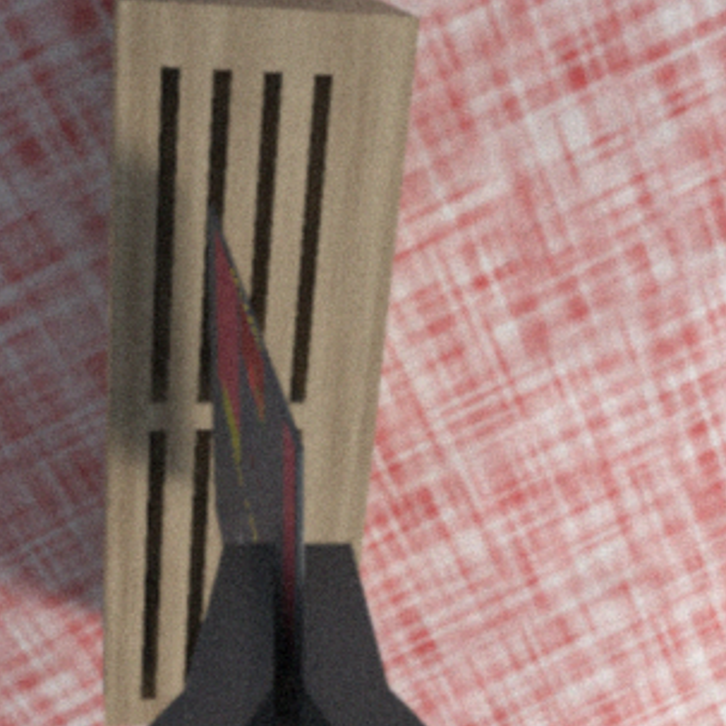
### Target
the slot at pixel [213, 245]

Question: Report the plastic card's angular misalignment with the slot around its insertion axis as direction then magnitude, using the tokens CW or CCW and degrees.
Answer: CCW 4.1

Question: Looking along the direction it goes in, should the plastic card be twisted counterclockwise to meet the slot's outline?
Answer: No.

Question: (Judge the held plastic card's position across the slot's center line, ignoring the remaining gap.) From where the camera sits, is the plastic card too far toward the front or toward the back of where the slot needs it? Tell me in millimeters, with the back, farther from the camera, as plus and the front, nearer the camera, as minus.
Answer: +18.6 mm

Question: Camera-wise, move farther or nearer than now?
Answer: Nearer

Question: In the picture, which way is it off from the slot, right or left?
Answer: left
